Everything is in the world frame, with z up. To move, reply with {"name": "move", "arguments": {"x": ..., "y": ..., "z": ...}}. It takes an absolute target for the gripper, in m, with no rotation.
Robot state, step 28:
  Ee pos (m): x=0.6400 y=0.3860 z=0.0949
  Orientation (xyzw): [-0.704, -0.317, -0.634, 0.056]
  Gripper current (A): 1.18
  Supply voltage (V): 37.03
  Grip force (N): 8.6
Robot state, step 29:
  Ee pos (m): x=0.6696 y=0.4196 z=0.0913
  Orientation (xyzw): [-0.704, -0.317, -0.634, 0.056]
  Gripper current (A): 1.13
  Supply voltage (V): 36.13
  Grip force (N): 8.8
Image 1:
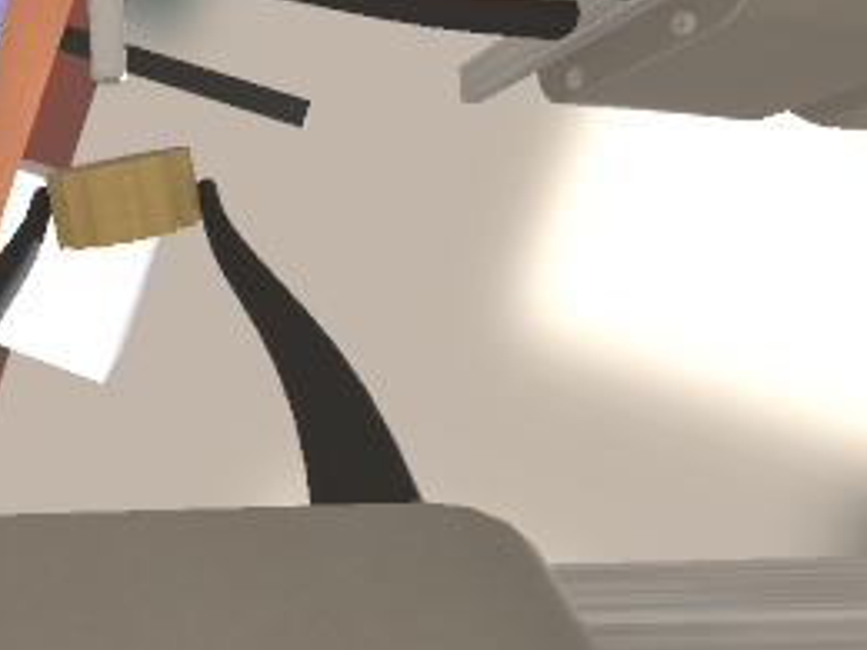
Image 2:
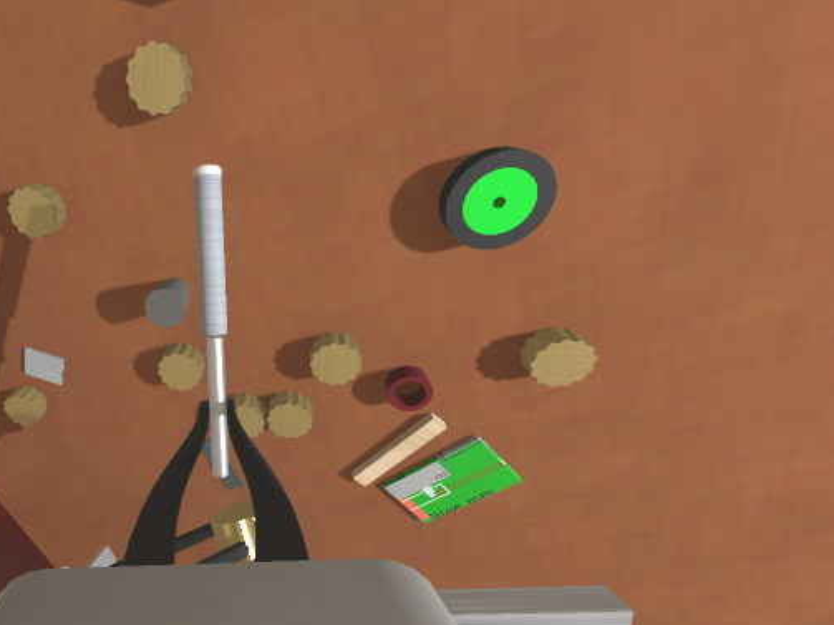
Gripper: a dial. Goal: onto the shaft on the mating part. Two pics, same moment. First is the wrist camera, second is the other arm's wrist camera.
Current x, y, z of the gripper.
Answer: x=0.6696 y=0.4196 z=0.0913

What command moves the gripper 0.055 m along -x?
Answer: {"name": "move", "arguments": {"x": 0.6146, "y": 0.4196, "z": 0.0913}}
